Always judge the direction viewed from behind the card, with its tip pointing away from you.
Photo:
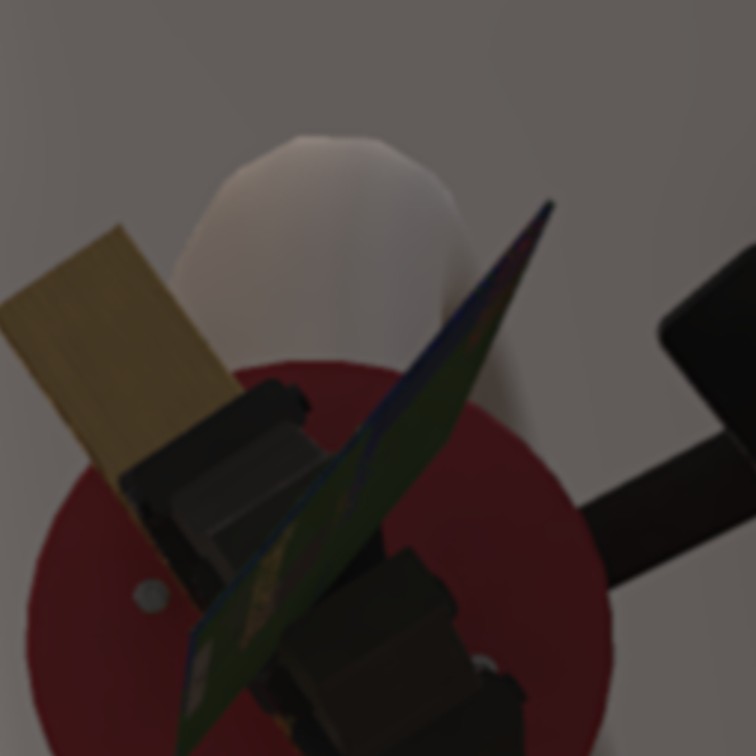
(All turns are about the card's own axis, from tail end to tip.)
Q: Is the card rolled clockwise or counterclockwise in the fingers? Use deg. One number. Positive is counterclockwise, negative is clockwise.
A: -17
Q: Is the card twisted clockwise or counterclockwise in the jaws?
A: clockwise
